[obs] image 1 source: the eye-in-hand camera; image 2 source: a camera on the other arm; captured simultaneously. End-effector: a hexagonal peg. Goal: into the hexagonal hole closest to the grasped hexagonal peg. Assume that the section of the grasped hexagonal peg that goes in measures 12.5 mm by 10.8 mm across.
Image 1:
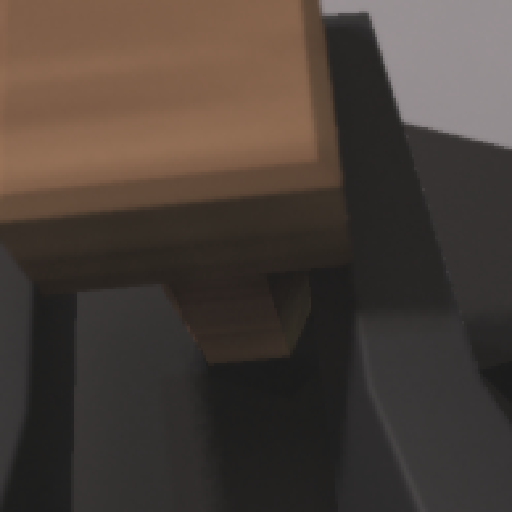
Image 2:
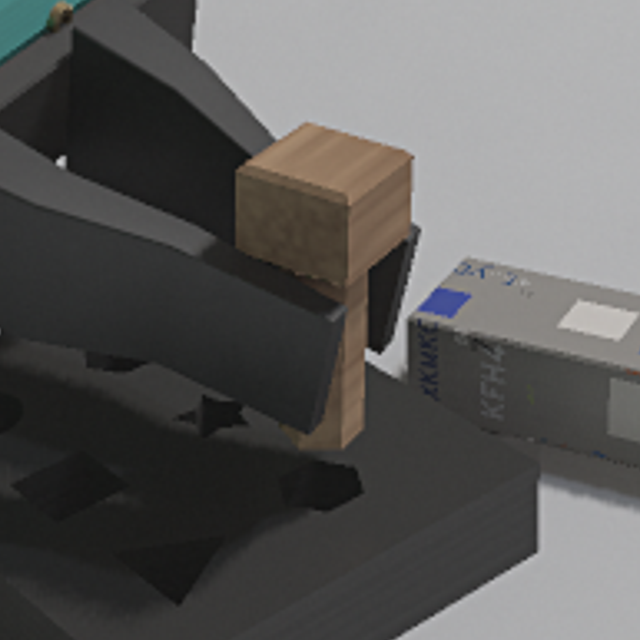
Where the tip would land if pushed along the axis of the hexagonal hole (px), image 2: (324, 480)
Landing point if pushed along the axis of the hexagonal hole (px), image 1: (252, 314)
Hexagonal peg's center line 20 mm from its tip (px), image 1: (212, 197)
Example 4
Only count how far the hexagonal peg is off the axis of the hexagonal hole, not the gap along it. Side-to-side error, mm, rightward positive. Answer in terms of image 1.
-1.3 mm
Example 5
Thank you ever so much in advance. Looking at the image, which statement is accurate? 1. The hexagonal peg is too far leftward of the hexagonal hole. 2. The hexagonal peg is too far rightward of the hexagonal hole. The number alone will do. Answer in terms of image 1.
1
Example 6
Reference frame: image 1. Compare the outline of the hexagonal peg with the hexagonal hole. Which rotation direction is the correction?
Clockwise
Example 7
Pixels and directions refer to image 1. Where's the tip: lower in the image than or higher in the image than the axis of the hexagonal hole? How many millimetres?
0.2 mm lower
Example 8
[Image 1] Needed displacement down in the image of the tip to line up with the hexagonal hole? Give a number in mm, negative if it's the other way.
-0.2
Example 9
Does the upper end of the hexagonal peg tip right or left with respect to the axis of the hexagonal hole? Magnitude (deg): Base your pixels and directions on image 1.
2° left
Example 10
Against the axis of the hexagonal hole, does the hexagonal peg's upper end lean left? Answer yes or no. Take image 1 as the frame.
Yes
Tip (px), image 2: (321, 428)
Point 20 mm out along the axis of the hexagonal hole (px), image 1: (252, 252)
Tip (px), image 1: (244, 288)
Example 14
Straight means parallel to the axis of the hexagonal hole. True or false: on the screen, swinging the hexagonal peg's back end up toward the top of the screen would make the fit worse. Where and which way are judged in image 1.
True
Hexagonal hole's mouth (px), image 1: (268, 312)
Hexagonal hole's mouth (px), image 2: (320, 485)
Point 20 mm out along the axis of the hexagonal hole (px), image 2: (312, 374)
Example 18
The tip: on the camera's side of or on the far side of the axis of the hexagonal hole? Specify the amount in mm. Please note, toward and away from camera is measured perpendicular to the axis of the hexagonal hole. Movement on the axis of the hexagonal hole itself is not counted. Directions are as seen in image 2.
1.2 mm to the far side
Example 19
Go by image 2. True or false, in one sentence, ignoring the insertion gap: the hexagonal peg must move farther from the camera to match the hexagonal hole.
False, it must not move farther from the camera.
